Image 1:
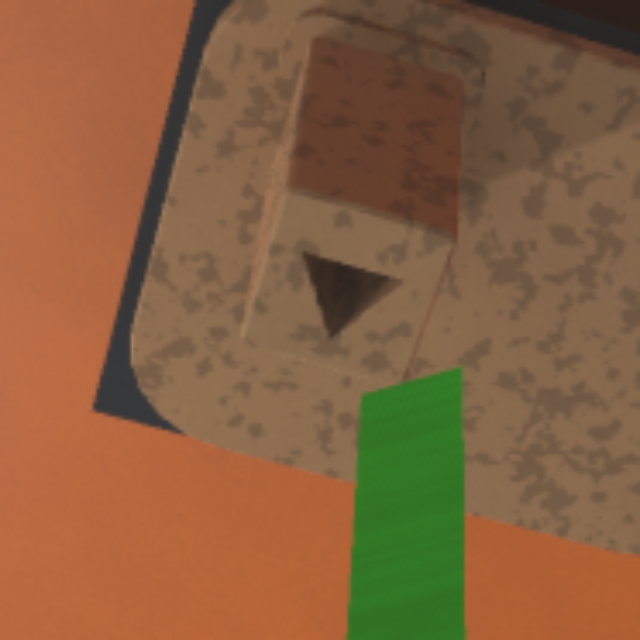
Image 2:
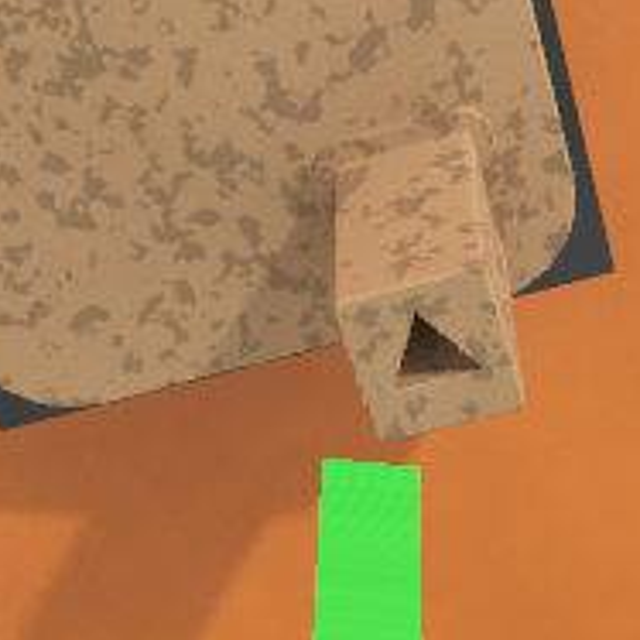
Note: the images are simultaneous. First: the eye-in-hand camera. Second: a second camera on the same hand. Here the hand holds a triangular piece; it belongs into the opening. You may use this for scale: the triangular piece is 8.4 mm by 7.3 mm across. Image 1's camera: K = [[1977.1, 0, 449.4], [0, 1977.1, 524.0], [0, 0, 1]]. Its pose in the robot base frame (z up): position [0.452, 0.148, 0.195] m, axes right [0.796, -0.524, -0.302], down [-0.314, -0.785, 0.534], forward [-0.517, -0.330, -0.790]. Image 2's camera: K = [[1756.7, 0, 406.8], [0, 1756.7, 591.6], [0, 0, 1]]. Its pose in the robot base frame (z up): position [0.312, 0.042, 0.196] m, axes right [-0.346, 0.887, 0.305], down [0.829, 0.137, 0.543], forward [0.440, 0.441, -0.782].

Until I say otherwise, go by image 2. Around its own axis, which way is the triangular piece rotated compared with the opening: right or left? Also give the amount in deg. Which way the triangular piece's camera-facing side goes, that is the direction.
Left, 37 deg
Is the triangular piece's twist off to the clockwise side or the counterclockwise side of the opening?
counterclockwise
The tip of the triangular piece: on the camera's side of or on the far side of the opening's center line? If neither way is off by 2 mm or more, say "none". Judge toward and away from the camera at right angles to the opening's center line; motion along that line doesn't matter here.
Far side
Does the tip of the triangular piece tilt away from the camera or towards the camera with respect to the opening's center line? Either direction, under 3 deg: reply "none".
none
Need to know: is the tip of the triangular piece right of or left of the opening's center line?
Left
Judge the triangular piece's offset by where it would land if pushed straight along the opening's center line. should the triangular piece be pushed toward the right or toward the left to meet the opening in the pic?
toward the right
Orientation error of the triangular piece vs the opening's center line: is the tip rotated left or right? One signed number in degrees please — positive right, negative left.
1
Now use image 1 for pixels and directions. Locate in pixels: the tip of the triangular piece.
(422, 402)
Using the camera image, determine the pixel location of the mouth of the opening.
(346, 292)
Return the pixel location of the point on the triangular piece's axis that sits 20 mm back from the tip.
(419, 567)
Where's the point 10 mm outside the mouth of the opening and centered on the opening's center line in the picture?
(338, 360)
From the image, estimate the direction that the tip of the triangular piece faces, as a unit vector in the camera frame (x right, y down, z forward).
[0.00, -0.63, 0.77]
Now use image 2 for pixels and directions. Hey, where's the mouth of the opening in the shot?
(430, 358)
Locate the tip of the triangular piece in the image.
(367, 482)
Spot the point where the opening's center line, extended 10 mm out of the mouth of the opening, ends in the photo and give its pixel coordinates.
(434, 418)
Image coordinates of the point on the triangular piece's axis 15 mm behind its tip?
(365, 593)
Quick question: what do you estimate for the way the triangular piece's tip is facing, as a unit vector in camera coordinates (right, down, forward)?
[-0.01, -0.65, 0.76]
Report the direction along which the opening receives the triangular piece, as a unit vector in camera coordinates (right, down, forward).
[-0.02, -0.64, 0.77]
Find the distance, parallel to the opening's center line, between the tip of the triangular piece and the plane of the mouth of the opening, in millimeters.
14.9 mm
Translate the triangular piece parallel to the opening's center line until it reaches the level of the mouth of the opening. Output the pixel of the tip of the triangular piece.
(366, 390)
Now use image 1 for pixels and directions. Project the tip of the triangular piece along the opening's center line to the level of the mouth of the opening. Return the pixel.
(428, 298)
